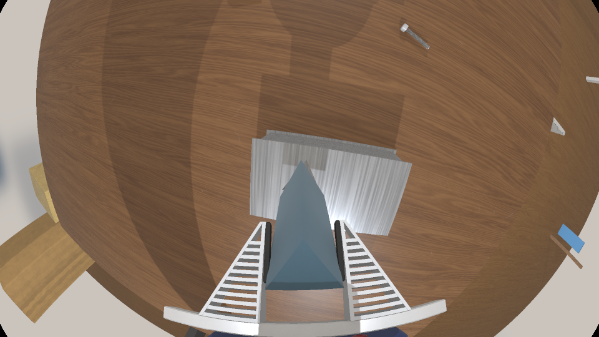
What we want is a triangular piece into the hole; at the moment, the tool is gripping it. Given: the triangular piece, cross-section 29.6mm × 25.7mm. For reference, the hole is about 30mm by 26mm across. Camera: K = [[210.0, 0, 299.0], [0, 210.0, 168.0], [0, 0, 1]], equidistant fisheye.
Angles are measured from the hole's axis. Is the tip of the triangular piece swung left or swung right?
It's swung left.

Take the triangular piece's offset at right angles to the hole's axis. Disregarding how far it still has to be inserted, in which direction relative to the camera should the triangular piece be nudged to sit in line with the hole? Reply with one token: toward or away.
away

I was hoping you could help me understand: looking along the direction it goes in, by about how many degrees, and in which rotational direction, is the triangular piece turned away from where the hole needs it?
8° counterclockwise

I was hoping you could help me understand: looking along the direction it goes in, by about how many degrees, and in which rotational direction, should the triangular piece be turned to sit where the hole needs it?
8° clockwise

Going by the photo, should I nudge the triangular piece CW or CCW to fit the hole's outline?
Nudge it 8° CW.
